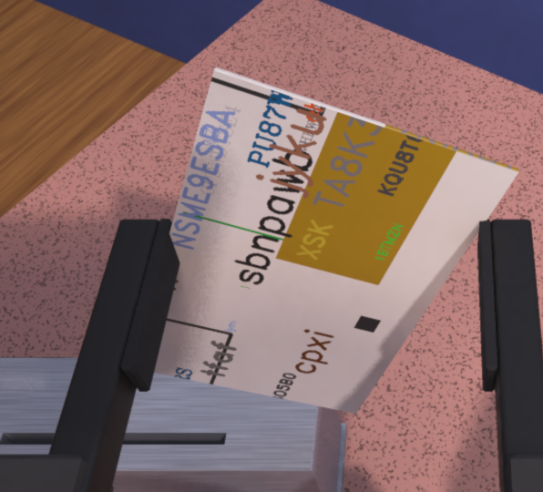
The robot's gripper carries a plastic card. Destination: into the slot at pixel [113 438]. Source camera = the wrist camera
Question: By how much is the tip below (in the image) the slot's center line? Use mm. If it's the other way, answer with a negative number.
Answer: -6.8
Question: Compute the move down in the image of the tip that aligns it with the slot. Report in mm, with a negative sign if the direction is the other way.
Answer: 6.8
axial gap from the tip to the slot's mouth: 13.6 mm
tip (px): (249, 390)
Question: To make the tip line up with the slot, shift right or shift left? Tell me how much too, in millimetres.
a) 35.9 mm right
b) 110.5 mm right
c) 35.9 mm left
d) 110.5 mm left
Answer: c
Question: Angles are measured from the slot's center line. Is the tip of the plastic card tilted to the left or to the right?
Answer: The tip is tilted to the left.
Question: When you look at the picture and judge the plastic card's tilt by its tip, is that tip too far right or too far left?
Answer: The tip is too far left.
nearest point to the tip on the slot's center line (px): (93, 417)
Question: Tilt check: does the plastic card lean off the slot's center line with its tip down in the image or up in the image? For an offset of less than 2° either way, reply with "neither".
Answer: down
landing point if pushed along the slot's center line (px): (260, 413)
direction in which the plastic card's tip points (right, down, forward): [-0.41, 0.65, 0.65]
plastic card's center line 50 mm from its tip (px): (312, 259)
